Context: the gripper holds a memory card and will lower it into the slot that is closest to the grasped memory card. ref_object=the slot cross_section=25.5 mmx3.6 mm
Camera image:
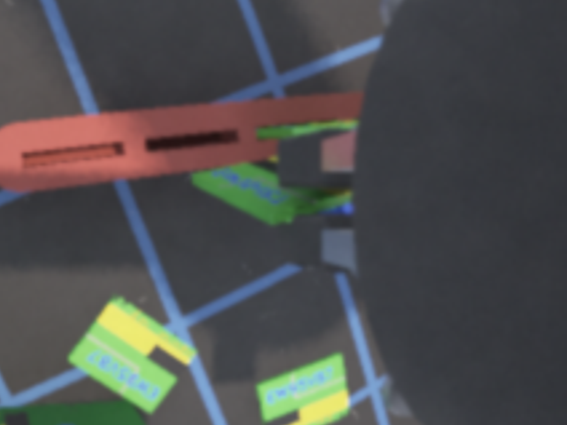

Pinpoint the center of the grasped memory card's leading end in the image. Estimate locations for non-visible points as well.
(240, 168)
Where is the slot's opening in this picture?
(192, 140)
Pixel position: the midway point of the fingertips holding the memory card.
(309, 200)
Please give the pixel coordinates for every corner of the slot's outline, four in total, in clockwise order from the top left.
(144, 138), (237, 128), (239, 142), (145, 153)
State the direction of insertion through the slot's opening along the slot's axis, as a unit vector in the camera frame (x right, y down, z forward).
[-0.28, -0.08, 0.96]
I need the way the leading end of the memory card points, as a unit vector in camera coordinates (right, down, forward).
[-0.39, -0.25, 0.89]
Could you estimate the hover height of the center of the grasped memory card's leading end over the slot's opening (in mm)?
23 mm
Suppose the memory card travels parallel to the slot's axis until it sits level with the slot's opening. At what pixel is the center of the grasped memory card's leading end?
(204, 164)
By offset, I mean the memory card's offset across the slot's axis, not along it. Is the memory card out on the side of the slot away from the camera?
Yes
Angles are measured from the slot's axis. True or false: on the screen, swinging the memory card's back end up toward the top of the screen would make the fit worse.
False
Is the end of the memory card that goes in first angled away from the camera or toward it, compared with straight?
toward
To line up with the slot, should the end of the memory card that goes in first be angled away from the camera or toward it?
away
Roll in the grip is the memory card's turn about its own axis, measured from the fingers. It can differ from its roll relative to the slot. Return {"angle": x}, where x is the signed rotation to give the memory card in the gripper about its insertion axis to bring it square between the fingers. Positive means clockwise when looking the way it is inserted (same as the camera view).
{"angle": 12}
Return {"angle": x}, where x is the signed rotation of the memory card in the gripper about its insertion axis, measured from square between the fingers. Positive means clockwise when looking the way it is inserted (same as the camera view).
{"angle": -12}
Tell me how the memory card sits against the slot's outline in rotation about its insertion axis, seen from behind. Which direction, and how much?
Counterclockwise, 3 degrees
